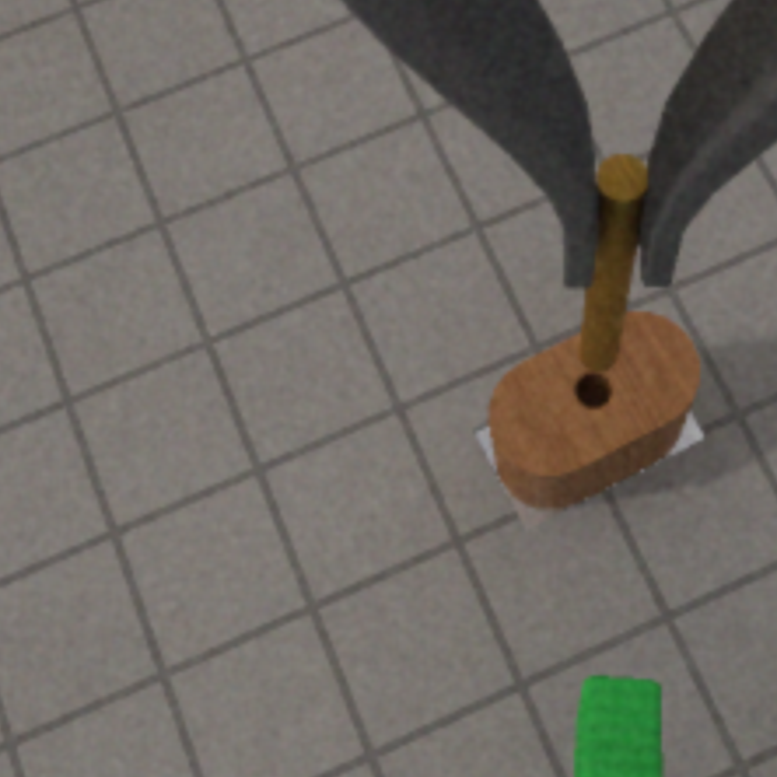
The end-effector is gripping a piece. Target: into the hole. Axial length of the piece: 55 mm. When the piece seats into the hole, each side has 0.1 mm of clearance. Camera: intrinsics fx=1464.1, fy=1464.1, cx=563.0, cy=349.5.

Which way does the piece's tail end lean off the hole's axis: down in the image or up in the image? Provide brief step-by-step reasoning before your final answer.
Leading end at [598, 353]
50 mm back along its center line: [620, 196]
If it were straight, that would be at [613, 219]
The difference has a component of 24.0 px up in the image
At about 8.79 px/mm, that's 24.0 / 8.79 = 2.7 mm
Its tail end leans asin(2.7 / 50) = 3° that way, so its leading end points down in the image
Answer: up
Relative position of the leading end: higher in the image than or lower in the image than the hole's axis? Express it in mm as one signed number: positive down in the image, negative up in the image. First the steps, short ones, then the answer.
Leading end at [598, 353], hole at [594, 389]
Gap along the axis ≈ 29.1 mm
Pushed straight in, it lands at [592, 405]
Its miss has a component of 15.9 px down in the image
Scale that way ≈ 6.14 px/mm
Offset = 15.9 / 6.14 = 2.6 mm
Answer: +2.6
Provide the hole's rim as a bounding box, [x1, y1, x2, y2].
[576, 372, 612, 407]
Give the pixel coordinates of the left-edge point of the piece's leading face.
[578, 353]
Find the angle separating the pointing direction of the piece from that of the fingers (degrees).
3°
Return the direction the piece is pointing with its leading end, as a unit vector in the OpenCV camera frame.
[-0.02, 0.34, 0.94]
